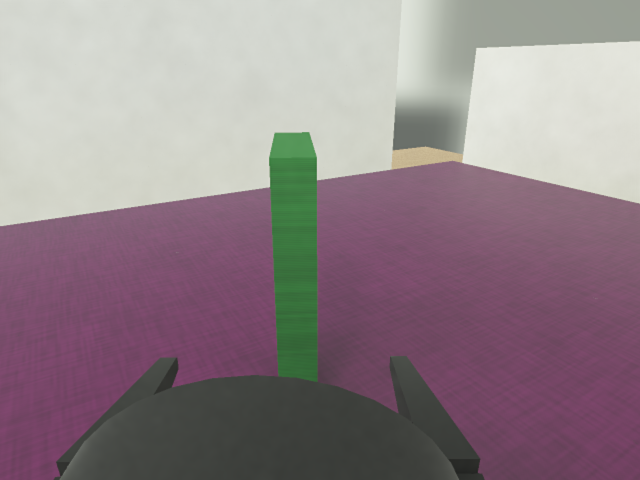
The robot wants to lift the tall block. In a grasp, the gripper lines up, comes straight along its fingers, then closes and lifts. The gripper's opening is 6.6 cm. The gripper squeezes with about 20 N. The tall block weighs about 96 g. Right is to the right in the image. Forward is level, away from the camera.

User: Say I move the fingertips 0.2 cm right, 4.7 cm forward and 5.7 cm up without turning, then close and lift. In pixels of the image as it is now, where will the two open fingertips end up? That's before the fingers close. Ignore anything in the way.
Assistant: (204, 151) and (385, 151)

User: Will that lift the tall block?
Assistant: Yes

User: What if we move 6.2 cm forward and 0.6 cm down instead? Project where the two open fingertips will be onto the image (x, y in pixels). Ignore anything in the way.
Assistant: (221, 286) and (368, 286)
